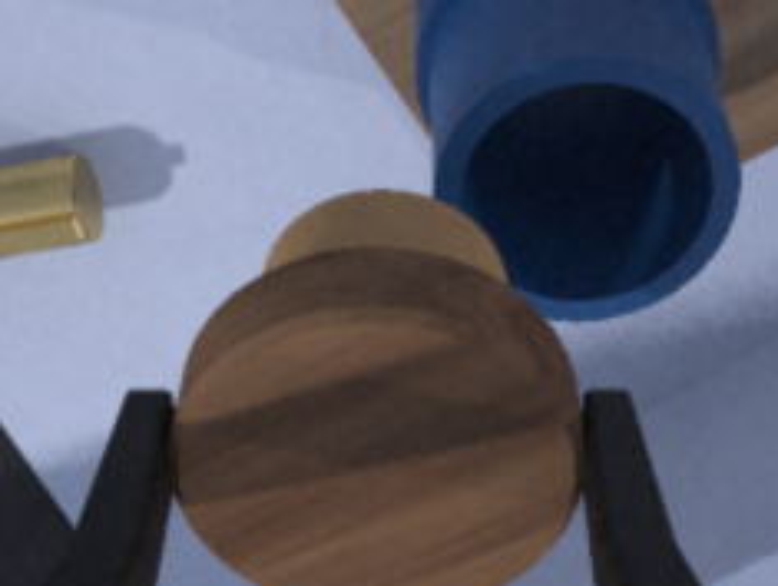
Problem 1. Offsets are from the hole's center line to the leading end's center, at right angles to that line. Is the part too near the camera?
No
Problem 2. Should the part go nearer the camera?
Yes
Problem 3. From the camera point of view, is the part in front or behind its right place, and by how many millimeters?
Behind, 1 mm
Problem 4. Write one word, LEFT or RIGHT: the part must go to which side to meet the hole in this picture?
RIGHT
